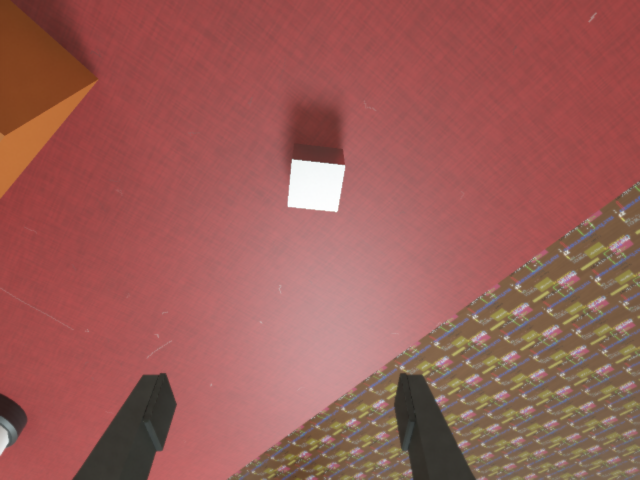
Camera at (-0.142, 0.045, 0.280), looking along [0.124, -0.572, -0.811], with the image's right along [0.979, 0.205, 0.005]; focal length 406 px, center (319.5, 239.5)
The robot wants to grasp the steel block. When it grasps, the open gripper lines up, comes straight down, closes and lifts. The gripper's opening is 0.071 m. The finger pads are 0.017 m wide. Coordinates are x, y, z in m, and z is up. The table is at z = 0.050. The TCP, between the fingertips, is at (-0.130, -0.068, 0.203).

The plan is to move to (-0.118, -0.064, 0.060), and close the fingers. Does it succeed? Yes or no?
Yes

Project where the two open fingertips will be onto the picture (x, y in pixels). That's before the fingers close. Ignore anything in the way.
(261, 177) and (379, 178)

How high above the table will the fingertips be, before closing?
0.010 m

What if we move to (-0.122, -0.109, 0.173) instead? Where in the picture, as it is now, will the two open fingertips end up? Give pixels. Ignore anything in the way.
(210, 385) and (373, 385)

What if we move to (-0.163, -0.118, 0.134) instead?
(144, 320) and (283, 320)
